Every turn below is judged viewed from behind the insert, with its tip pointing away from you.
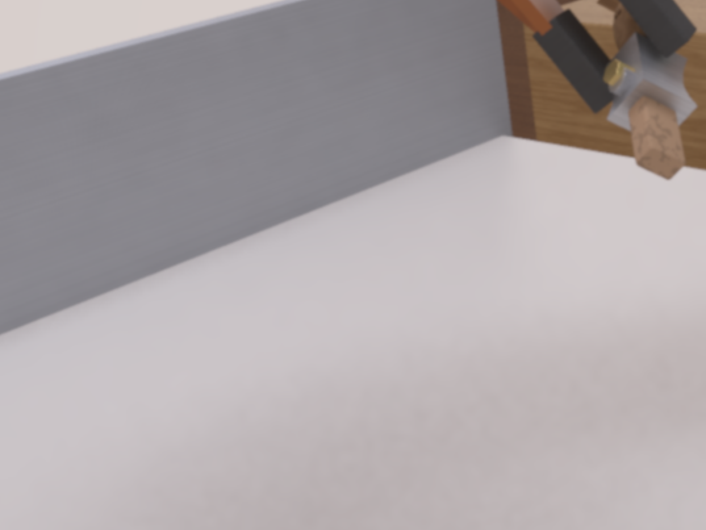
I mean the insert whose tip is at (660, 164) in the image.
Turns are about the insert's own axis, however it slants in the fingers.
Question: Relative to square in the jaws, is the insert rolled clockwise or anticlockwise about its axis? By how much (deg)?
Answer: 15.9 degrees clockwise
